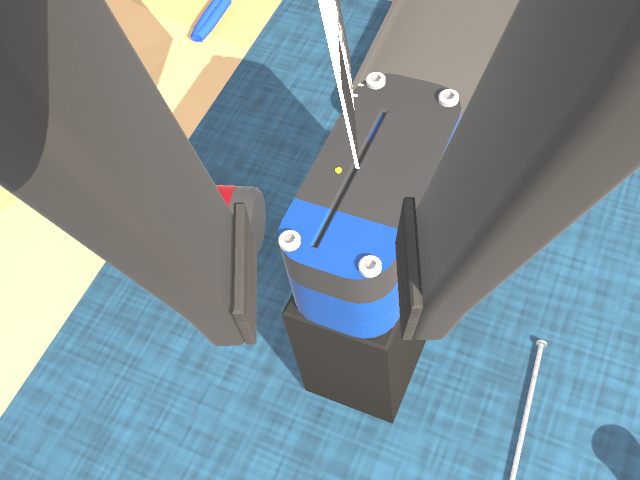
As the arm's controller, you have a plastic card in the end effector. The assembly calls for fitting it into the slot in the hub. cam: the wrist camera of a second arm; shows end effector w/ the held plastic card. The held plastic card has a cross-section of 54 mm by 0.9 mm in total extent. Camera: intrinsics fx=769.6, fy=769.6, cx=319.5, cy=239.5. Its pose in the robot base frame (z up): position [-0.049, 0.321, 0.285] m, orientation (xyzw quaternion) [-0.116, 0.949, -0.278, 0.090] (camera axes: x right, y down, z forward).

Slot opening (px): (351, 174)
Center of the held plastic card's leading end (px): (352, 105)
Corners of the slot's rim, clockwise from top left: (381, 112), (384, 113), (317, 243), (313, 241)
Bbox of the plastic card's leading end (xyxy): [346, 53, 359, 165]
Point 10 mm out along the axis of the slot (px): (348, 152)
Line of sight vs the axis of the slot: 38°
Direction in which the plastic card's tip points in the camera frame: [0.20, 0.67, 0.71]
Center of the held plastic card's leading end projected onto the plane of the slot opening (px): (358, 160)
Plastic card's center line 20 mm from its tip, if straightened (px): (346, 50)
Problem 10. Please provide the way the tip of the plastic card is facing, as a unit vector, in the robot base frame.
[-0.14, 0.13, -0.98]
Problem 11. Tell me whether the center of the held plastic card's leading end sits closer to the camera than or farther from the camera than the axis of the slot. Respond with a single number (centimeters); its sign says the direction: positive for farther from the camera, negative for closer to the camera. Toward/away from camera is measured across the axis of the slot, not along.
0.49
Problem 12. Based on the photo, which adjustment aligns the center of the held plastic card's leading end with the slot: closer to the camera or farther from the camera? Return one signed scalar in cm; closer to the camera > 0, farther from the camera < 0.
0.49
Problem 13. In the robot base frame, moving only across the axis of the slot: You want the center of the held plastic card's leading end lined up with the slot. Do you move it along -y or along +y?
+y
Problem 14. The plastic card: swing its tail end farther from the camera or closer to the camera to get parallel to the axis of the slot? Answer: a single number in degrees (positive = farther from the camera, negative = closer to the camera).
-10
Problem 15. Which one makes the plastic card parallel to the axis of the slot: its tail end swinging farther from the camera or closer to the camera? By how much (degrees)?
10° closer
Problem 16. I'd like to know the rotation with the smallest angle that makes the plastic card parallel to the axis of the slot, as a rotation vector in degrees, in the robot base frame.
[-8, -8, 0]
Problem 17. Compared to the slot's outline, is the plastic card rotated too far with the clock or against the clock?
against
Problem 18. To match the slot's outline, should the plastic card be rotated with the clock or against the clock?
with
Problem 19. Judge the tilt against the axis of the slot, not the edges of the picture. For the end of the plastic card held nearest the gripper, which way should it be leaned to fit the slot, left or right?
right
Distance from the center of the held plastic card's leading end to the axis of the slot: 0.55 cm
